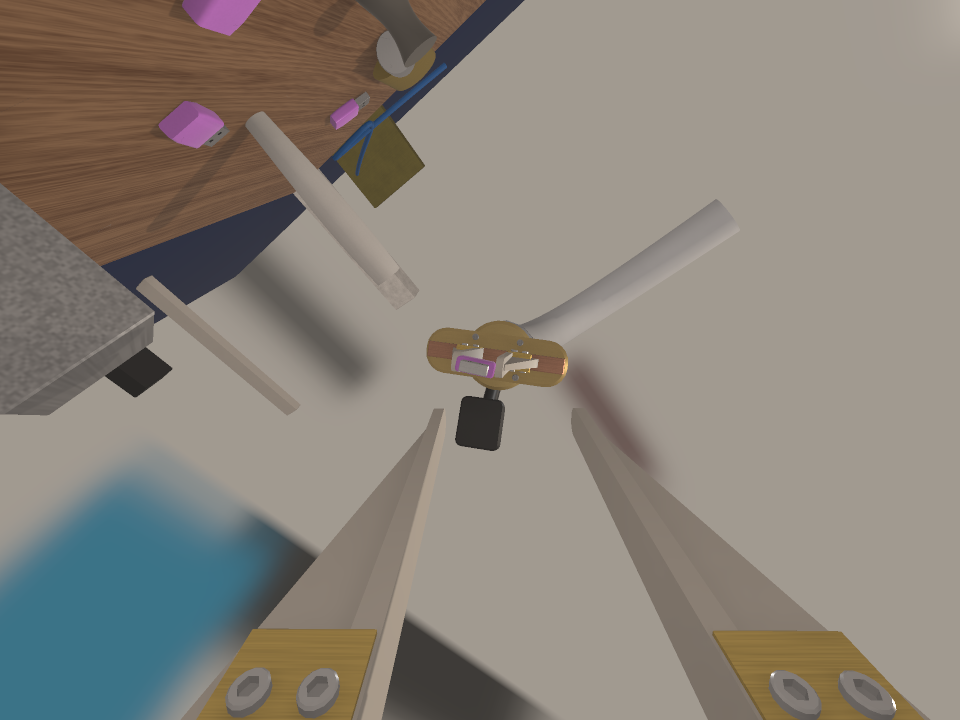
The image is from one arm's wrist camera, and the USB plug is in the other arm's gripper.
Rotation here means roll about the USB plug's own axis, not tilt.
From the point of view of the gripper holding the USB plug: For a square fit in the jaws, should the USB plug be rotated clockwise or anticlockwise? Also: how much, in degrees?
5° clockwise
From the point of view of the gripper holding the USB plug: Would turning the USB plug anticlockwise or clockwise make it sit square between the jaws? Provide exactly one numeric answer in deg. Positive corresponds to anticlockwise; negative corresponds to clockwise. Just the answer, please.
-5
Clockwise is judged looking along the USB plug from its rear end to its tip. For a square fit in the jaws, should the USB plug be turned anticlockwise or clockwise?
Clockwise
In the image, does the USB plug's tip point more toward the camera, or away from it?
Toward
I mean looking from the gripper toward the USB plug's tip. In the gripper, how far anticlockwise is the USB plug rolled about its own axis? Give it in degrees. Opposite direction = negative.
5
